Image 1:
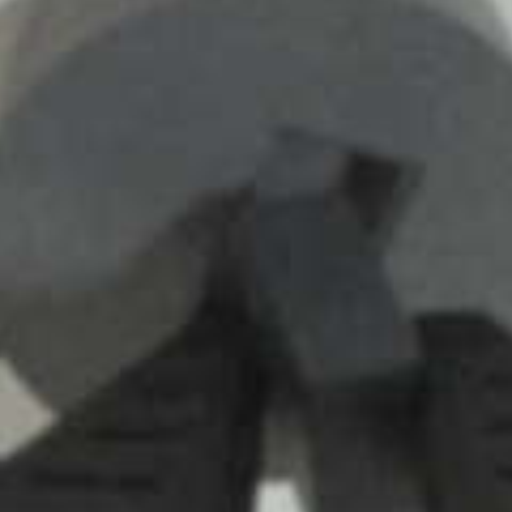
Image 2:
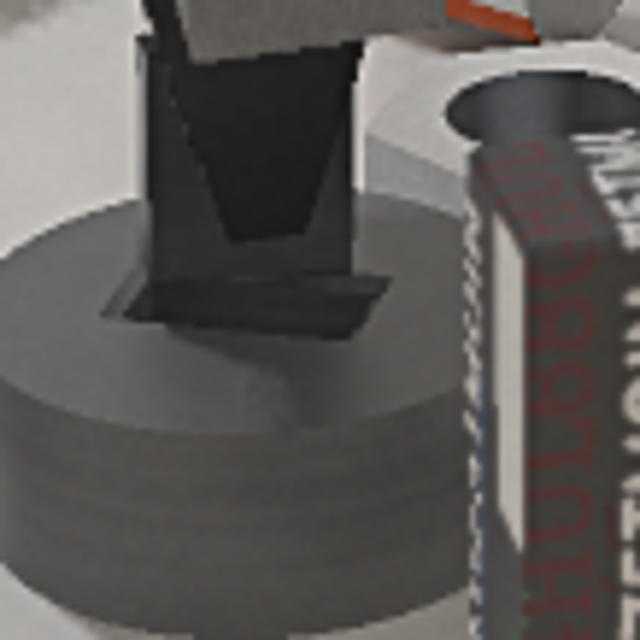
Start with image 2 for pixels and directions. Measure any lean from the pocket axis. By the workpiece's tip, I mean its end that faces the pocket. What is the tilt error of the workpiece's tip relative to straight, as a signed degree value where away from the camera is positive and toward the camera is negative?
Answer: -9°
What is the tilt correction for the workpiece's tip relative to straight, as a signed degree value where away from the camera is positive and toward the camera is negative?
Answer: +9°
